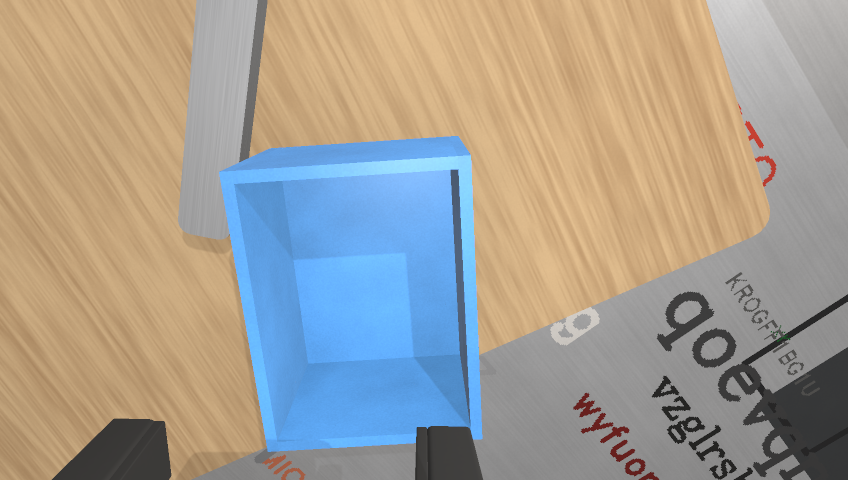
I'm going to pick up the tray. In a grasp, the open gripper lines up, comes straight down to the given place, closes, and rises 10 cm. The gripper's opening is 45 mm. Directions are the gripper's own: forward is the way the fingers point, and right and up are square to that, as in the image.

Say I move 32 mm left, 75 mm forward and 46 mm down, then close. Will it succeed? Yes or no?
No

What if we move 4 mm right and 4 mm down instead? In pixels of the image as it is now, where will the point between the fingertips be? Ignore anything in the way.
(313, 469)
